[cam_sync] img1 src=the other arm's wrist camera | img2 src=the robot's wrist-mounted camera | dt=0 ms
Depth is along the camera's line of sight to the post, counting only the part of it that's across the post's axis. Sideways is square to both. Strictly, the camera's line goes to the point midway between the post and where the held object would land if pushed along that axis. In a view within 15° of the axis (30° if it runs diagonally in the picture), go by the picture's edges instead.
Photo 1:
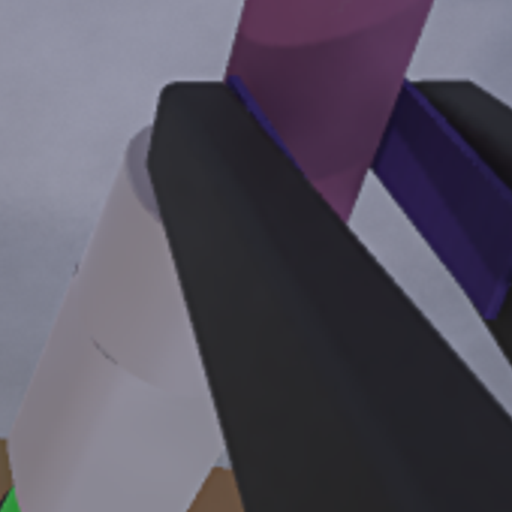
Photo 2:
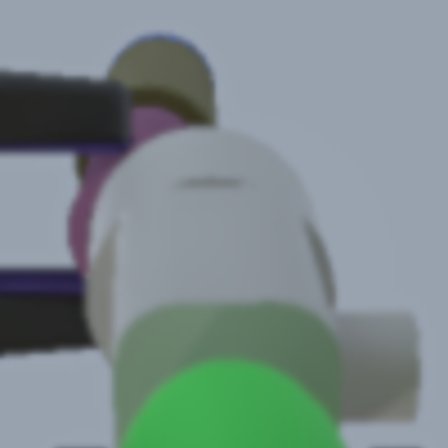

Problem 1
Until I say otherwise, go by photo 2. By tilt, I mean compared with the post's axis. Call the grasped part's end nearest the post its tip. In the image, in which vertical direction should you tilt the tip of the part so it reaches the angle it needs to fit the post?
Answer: Down
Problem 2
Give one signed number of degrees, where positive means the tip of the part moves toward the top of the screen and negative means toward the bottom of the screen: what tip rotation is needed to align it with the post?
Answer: -7
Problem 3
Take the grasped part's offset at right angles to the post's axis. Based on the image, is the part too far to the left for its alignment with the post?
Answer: No
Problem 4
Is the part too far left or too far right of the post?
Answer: right
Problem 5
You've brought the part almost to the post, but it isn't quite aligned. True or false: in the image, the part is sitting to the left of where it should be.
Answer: False
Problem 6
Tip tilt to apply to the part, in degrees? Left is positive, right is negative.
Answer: -2°
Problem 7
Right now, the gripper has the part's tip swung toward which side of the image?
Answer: Left
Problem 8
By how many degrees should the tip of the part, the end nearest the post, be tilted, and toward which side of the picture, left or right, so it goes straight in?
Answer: 2° to the right
